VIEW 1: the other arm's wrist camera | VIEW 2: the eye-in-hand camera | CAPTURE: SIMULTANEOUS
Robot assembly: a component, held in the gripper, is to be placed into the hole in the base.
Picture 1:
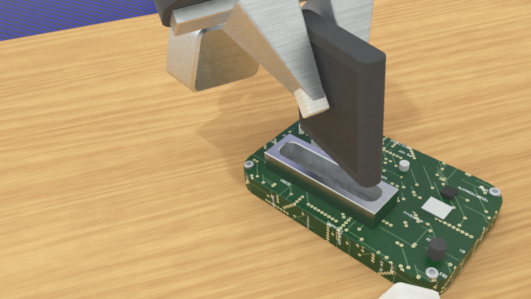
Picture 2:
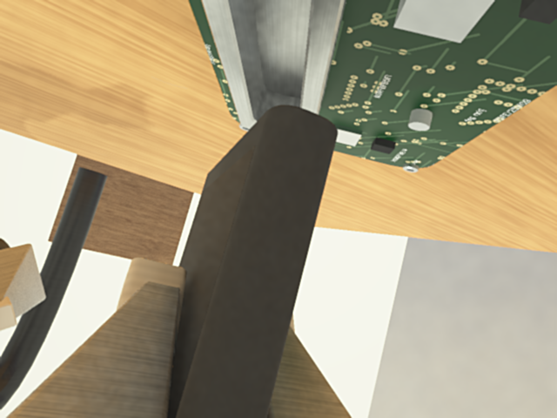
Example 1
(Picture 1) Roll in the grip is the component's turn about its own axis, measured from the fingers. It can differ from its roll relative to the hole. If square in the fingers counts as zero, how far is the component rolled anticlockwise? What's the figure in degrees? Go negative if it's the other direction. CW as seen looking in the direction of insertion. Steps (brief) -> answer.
Across its leading end, its midline runs from (328, 155) to (346, 147)
Square in the fingers, that would run from (328, 154) to (346, 147)
So it's rolled about 1° anticlockwise
Final answer: 1

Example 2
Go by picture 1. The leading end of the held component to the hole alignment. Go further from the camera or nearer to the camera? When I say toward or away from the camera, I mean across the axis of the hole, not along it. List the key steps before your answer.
Picture 1: leading end at (337, 151), hole at (327, 169)
Picture 2: leading end at (254, 158), hole at (271, 79)
Let g be the gap along the axis, d the offset away from picture 1's camera, and s the offset to the right in picture 1
s ≈ 4.0 mm
In picture 1 it looks 7.9 mm out along the axis: 0.73 g + 0.68 d - 0.01 s = 7.9
In picture 2 it looks 14.3 mm out along the axis: 0.91 g - 0.29 d + 0.29 s = 14.3
Solving: g = 13.5 mm, d = -2.8 mm
Final answer: Further

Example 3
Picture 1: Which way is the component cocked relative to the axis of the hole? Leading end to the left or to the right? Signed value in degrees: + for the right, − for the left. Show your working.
Leading end at (337, 151)
50 mm back along its center line: (333, 45)
If it were straight, that would be at (340, 47)
The difference has a component of 7.1 px to the left
At about 2.75 px/mm, that's 7.1 / 2.75 = 2.6 mm
Its tail end leans asin(2.6 / 50) = 3° that way, so its leading end points to the right
Final answer: 3

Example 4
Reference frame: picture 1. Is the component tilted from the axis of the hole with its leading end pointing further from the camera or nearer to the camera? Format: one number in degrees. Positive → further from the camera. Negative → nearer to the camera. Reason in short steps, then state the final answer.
If it were straight, the component would be seen about 49° from end-on
It's seen about 51° from end-on
Its tail end leans 51 - 49 = 2° further from the camera, so its leading end points nearer to the camera
Final answer: -2

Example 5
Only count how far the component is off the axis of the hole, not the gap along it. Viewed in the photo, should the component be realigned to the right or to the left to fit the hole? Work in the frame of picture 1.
Left

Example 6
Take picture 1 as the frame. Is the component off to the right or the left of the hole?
It's off to the right.

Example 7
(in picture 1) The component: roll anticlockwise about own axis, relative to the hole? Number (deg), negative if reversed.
-20

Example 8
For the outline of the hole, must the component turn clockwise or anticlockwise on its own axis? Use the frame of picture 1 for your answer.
Anticlockwise

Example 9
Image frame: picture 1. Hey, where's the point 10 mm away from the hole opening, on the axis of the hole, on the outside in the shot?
(328, 152)

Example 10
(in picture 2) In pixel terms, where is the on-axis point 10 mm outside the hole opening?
(257, 132)

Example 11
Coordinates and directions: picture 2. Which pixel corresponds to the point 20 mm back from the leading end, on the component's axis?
(223, 264)

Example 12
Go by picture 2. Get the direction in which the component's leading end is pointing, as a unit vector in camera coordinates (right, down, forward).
[0.26, -0.95, 0.19]

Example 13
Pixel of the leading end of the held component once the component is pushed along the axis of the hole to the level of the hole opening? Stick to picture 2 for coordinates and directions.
(272, 91)

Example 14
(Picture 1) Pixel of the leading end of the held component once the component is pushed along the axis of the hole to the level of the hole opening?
(336, 173)
